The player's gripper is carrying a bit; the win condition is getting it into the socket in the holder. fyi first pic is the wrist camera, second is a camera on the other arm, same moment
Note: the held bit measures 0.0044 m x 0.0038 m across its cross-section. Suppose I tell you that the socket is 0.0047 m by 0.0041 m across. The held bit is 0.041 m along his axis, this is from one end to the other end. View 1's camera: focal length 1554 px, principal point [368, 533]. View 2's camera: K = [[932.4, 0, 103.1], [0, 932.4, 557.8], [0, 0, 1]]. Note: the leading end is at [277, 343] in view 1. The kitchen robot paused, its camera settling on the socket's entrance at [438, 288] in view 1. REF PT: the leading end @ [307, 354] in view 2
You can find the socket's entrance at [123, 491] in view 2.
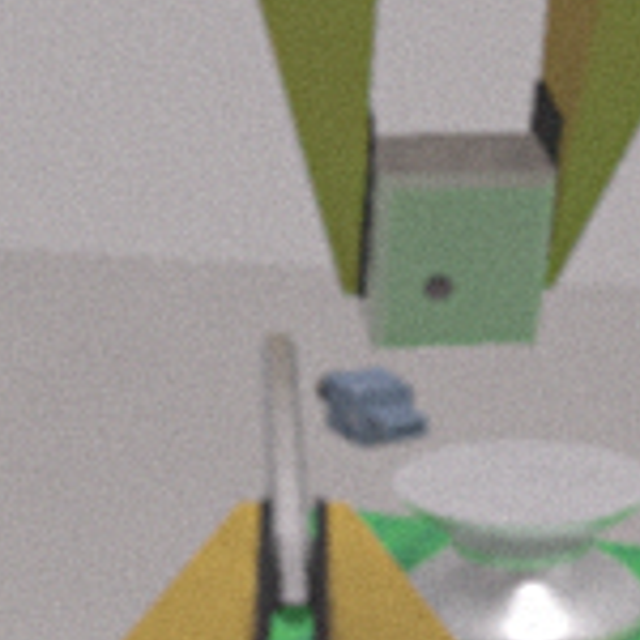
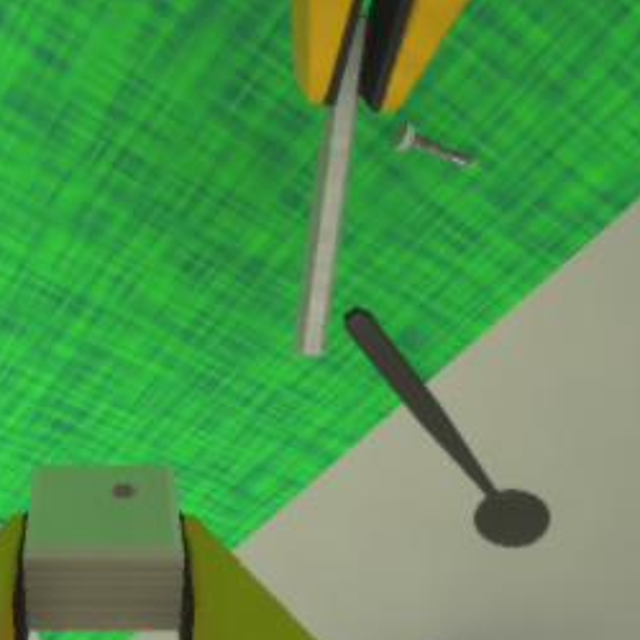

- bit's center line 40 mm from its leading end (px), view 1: [294, 608]
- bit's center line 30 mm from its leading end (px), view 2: [340, 115]
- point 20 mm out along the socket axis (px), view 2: [125, 379]
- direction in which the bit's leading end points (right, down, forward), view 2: [-0.05, 0.92, 0.40]
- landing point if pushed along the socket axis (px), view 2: [284, 515]
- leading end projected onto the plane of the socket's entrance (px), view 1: [257, 245]

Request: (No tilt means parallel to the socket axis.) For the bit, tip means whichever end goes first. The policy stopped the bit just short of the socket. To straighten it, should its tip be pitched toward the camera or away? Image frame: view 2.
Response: Its tip should be pitched away from the camera.

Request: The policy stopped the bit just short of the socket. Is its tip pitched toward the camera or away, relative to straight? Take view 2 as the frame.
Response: Its tip is pitched toward the camera.

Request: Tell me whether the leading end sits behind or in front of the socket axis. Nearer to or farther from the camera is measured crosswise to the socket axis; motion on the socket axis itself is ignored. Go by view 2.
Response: in front

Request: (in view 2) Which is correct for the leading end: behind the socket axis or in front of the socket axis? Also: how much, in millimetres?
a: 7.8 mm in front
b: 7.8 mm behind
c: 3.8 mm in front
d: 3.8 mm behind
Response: c

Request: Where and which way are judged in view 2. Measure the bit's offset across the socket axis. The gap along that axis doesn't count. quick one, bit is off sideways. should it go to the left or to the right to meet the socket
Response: to the left

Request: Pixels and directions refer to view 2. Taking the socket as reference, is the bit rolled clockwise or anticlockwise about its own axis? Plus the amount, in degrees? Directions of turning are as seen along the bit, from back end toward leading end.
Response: Can't tell exactly from this view: somewhere between 11 degrees clockwise and 24 degrees anticlockwise. I'd look again from closer, or from another side.
